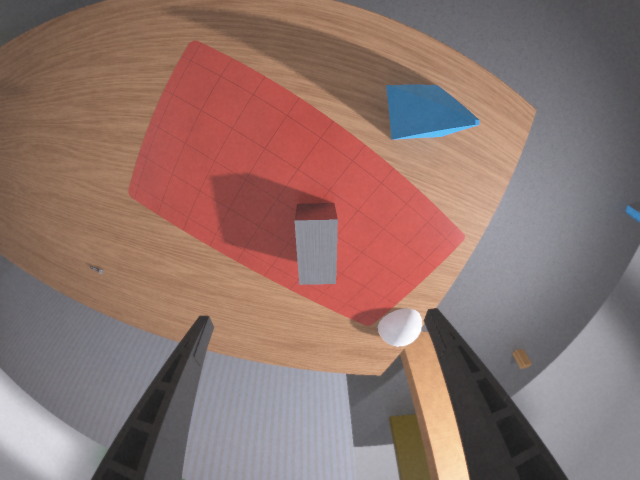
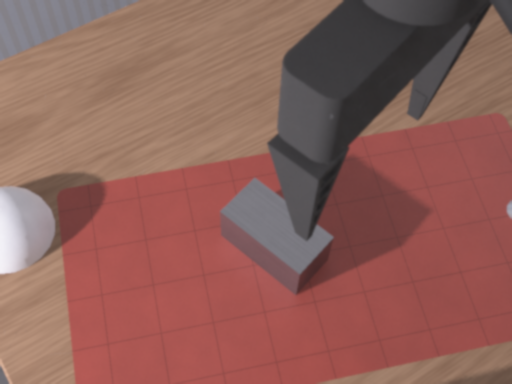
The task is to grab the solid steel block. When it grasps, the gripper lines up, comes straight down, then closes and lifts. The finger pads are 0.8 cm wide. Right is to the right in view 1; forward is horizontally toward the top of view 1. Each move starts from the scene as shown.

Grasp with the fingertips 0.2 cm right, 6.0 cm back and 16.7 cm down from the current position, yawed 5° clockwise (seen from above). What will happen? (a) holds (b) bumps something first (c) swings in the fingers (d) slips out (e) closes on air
a

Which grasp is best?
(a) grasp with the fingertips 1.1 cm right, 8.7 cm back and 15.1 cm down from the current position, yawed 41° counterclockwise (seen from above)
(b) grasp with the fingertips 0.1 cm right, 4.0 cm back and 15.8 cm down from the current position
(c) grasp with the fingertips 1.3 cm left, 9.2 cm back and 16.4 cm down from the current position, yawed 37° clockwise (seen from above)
(b)

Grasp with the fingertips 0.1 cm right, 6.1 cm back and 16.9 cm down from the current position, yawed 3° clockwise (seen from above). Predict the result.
It's held firmly, and lifts cleanly.

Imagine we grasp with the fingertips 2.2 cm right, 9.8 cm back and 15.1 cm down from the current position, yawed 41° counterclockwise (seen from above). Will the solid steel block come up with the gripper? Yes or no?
No

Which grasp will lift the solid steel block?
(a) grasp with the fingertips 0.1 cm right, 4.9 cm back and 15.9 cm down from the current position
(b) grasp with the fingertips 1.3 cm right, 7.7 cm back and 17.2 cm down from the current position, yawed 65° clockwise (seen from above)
(a)

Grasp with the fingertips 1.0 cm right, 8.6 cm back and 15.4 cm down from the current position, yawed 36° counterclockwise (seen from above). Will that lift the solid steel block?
No

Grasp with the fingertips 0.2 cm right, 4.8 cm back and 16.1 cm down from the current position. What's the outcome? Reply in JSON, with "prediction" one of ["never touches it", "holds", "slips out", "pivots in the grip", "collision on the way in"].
{"prediction": "holds"}

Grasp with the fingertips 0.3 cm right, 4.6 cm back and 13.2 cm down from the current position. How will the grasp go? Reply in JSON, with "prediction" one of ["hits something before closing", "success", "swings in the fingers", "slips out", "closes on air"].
{"prediction": "closes on air"}

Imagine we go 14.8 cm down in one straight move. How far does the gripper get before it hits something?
All the way

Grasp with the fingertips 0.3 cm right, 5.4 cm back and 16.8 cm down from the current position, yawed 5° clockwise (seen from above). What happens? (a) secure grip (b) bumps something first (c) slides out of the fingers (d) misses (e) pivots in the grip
a
